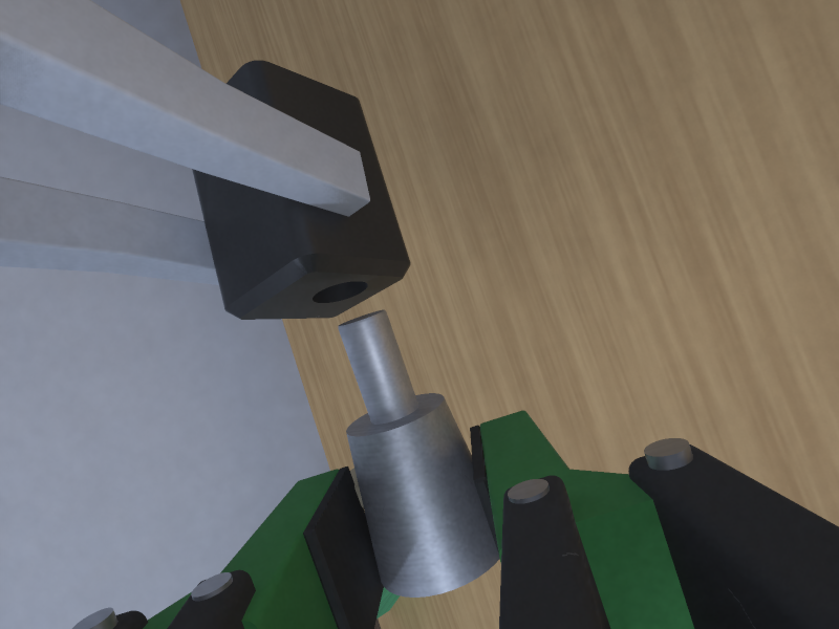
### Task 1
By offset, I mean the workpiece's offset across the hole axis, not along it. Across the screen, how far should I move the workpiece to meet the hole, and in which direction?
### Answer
2 mm to the left
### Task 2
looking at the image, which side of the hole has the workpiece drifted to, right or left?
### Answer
right
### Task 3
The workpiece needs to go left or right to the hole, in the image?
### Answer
Left
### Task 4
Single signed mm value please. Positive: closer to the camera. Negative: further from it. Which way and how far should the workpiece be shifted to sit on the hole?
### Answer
-2
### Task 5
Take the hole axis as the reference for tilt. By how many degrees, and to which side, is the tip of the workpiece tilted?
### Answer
3° to the left
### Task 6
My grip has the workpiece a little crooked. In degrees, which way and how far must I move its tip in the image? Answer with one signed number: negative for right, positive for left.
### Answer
-3°
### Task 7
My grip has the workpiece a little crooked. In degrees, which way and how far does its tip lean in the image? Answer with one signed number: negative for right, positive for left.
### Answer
3°
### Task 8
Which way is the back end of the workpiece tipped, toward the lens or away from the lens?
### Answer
Away from the lens
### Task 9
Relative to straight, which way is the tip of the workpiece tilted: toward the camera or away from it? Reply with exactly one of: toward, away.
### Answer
toward
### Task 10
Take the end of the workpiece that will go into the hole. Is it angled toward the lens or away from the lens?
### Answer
Toward the lens
